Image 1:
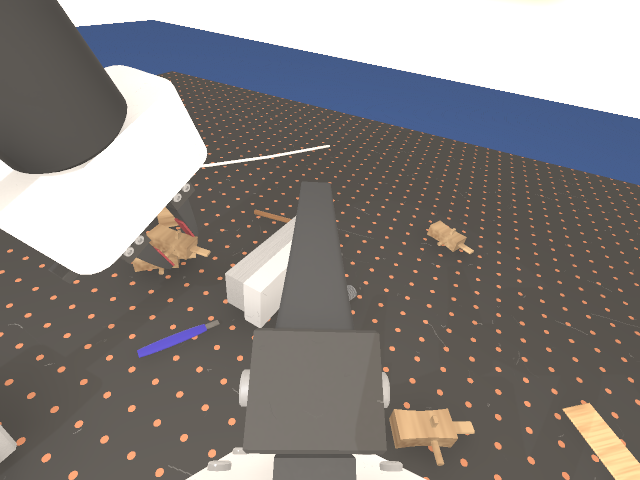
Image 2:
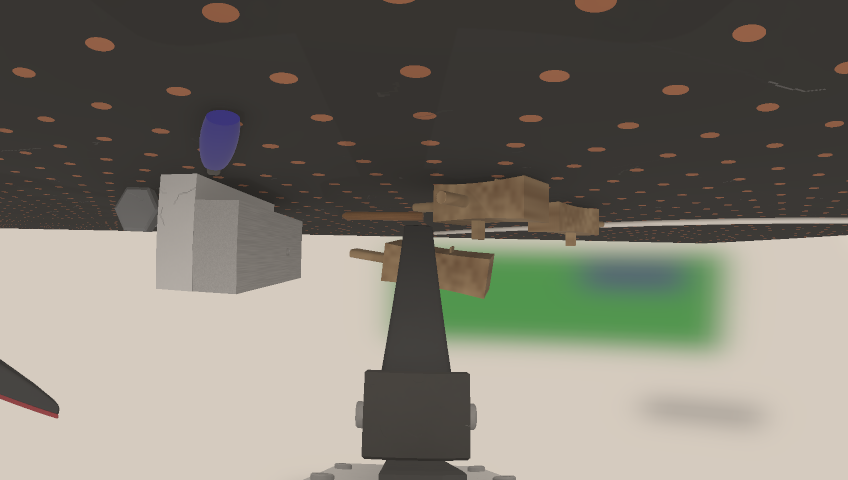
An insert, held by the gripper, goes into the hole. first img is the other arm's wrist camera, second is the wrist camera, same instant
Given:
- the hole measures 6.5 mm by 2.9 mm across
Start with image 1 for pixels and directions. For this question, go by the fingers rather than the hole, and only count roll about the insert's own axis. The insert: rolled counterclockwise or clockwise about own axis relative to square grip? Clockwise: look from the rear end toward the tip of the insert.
counterclockwise

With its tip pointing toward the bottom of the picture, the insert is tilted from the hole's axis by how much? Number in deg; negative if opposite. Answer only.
-7

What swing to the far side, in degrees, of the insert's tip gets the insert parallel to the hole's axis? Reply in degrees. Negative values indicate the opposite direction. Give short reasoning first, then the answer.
Tip at (208, 254)
30 mm back along its center line: (167, 239)
If it were straight, that would be at (176, 237)
The difference has a component of 8.8 px to the near side
At about 1.01 px/mm, that's 8.8 / 1.01 = 8.7 mm
Its rear end leans asin(8.7 / 30) = 17° that way, so its tip points to the far side
Answer: -17

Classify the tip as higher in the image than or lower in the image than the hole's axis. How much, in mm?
lower, 29.3 mm

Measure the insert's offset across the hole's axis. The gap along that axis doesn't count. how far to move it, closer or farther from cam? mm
farther, 25.6 mm

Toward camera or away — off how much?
25.6 mm toward the camera.
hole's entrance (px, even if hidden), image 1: (278, 242)
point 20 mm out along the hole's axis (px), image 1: (256, 231)
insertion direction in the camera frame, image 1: [0.86, 0.38, -0.34]
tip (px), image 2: (353, 252)
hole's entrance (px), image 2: (288, 251)
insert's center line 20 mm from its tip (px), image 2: (417, 263)
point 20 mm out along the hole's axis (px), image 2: (337, 253)
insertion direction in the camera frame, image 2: [-1.00, -0.03, -0.07]
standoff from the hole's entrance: 30.4 mm
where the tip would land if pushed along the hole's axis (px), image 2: (256, 249)
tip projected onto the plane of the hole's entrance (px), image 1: (243, 272)

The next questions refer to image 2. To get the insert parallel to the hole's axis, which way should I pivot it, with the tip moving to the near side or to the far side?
near side

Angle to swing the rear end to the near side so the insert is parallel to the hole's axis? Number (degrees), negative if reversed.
-17
